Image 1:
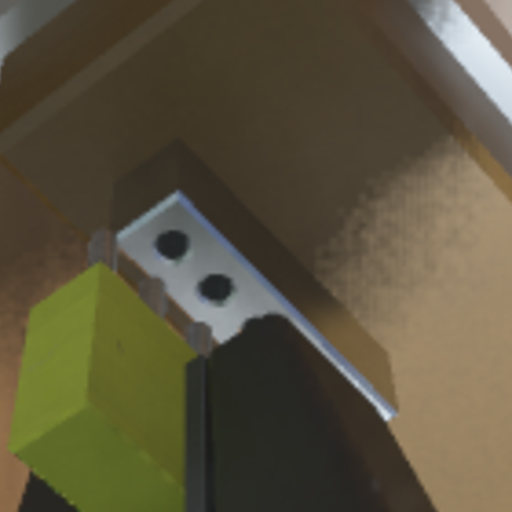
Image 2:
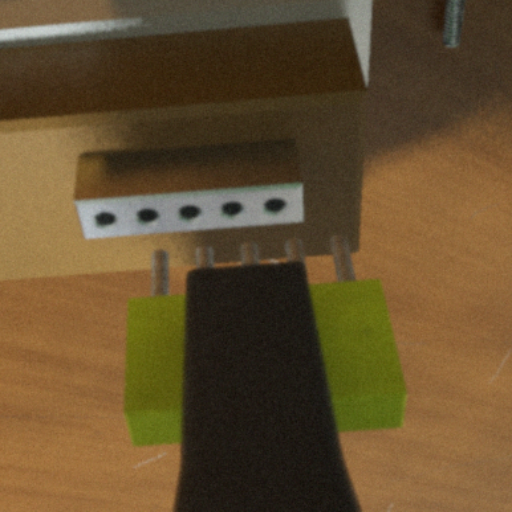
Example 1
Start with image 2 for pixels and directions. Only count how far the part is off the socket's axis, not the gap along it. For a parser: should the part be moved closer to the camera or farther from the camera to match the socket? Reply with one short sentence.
It should be moved farther from the camera.
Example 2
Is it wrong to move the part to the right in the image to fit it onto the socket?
Yes
